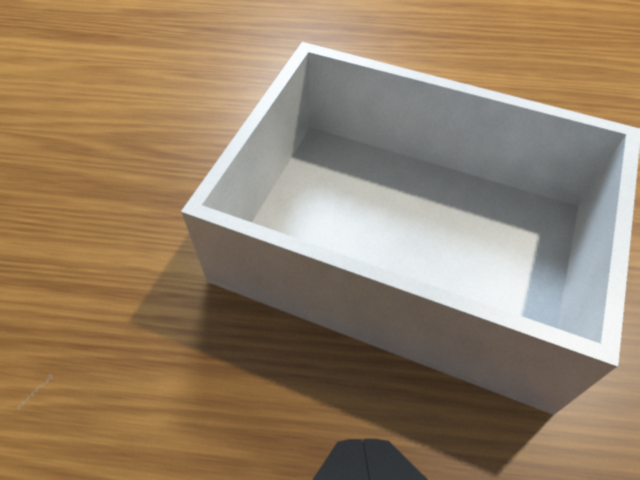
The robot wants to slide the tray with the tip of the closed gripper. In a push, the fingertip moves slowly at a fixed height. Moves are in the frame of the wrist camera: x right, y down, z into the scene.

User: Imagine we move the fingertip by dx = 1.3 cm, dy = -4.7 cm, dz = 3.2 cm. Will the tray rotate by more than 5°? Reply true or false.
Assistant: false

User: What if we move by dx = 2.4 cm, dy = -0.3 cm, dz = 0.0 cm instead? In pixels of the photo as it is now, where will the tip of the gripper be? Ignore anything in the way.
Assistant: [467, 431]
